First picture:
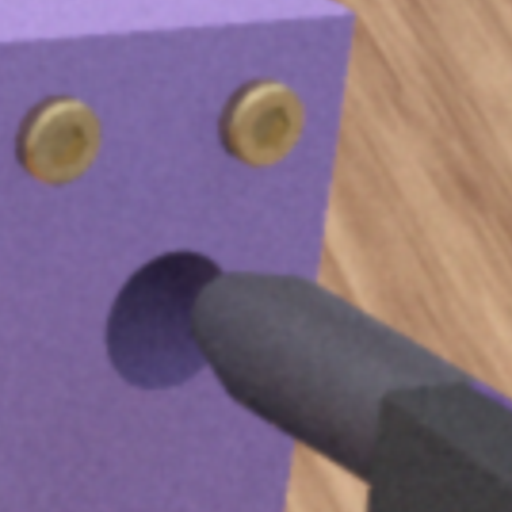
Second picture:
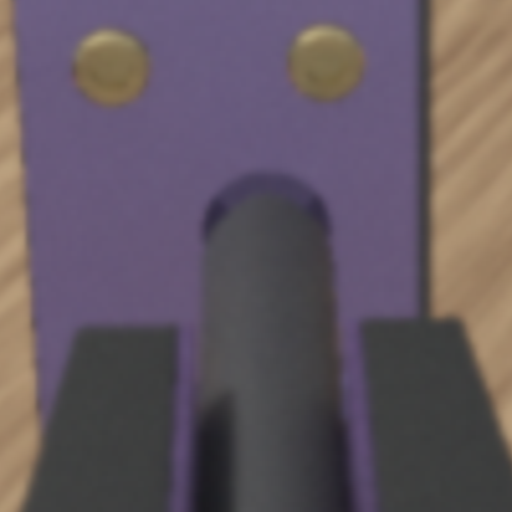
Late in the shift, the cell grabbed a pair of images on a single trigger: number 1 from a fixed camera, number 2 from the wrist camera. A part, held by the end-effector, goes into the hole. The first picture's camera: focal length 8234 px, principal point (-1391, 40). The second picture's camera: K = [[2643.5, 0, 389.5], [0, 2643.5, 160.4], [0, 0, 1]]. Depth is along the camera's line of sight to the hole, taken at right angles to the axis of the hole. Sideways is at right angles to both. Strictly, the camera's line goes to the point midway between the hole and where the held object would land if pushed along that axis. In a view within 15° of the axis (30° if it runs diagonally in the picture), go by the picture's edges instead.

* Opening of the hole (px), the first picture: (168, 320)
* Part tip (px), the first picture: (229, 313)
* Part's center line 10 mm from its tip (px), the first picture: (338, 380)
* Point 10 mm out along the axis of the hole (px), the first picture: (276, 387)
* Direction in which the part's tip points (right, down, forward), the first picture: [-0.40, -0.32, 0.86]
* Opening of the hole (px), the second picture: (266, 231)
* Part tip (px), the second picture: (267, 230)
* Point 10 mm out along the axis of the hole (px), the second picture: (268, 300)
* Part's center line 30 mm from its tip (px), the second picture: (273, 476)
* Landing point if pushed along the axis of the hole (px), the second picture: (266, 197)
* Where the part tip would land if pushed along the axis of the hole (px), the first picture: (175, 280)
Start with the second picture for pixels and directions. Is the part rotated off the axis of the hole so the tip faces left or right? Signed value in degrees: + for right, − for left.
0
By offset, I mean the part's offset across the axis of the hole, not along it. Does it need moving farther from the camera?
Yes.
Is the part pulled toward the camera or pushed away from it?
pulled
